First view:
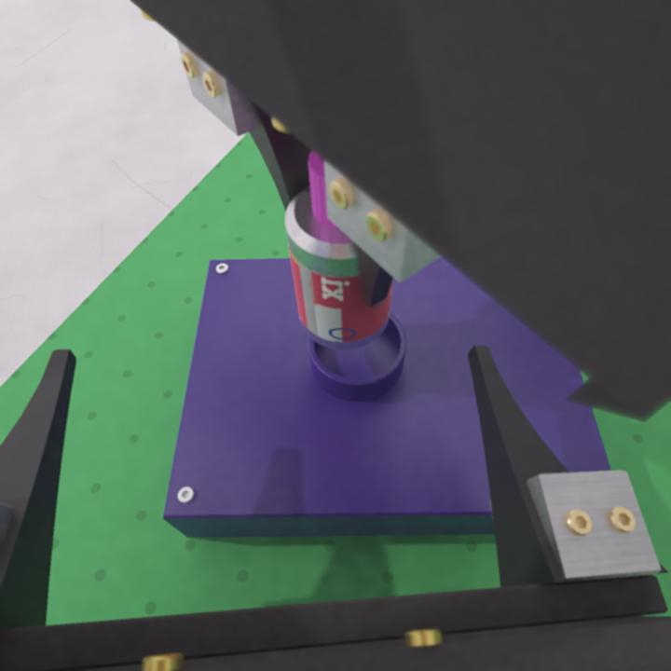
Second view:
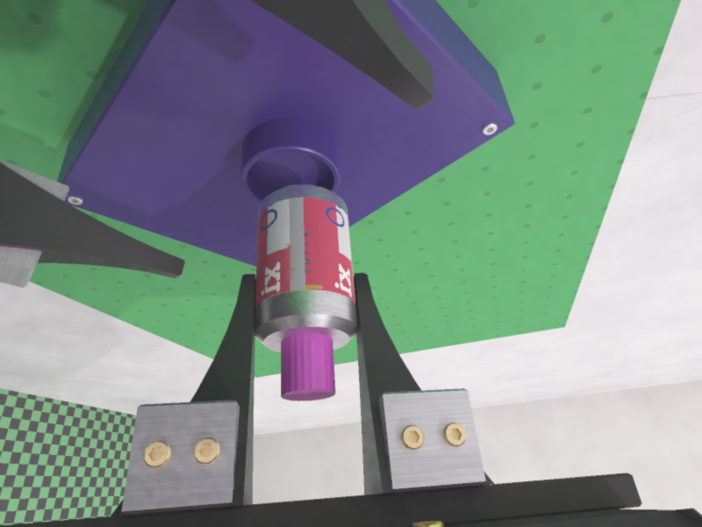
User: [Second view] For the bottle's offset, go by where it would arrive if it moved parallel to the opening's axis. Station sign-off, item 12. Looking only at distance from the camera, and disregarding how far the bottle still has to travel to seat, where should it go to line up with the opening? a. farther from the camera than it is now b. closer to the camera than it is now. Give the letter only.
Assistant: a
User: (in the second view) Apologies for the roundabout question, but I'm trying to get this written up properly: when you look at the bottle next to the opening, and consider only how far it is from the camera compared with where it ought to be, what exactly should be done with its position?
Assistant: Move it farther from the camera
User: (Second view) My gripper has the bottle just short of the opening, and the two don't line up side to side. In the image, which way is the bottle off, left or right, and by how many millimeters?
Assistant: Right, 3 mm
